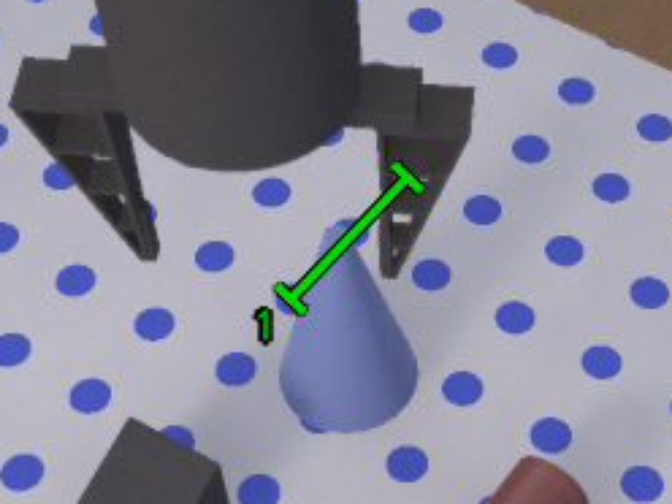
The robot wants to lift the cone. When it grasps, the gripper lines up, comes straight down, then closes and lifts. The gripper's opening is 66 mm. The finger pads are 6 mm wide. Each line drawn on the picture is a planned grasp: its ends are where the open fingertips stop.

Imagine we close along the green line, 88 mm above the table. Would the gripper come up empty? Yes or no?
Yes
